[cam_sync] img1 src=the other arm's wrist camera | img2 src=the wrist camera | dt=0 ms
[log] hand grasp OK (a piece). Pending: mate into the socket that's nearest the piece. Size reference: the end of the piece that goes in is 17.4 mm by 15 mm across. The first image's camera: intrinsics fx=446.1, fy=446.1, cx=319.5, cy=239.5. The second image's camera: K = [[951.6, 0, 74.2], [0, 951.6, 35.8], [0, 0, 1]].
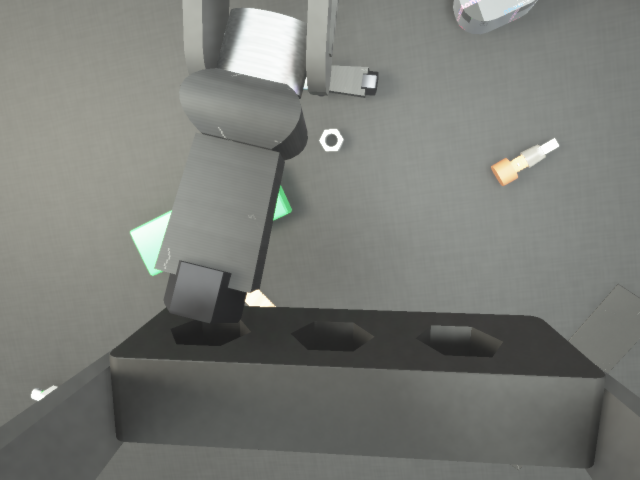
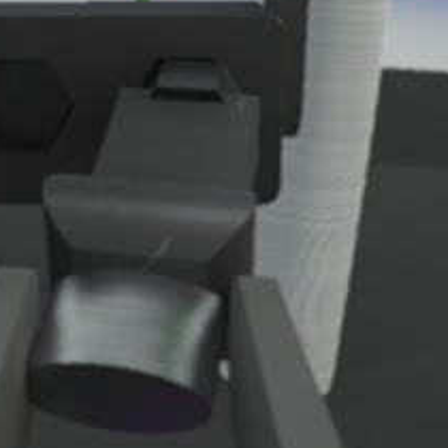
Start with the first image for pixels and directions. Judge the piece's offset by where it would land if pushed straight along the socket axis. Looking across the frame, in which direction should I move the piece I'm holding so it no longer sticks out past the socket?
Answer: To the right.

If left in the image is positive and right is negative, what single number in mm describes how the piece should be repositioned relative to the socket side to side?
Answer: -1.8 mm

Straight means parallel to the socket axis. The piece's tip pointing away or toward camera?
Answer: toward

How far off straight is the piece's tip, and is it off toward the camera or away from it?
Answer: 8°, toward the camera

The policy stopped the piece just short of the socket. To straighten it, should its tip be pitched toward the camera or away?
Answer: Its tip should be pitched away from the camera.

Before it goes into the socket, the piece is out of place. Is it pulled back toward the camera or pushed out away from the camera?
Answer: Pulled back

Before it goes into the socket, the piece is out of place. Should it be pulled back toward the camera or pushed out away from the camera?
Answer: Pushed out

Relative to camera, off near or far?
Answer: Near

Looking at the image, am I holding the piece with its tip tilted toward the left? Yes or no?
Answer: Yes

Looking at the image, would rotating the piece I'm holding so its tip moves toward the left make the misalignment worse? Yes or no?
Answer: Yes
